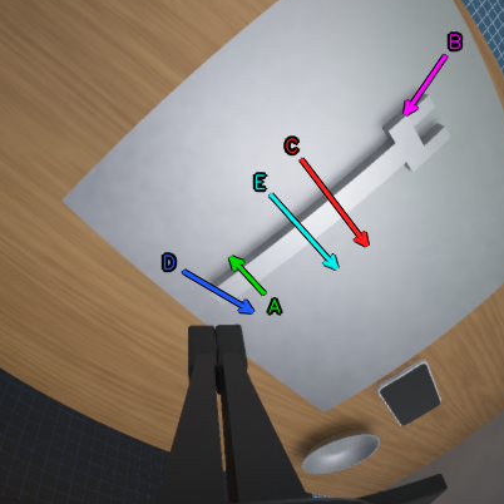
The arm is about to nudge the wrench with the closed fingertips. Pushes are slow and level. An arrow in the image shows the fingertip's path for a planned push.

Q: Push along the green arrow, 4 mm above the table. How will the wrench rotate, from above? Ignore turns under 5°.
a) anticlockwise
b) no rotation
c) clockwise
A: c
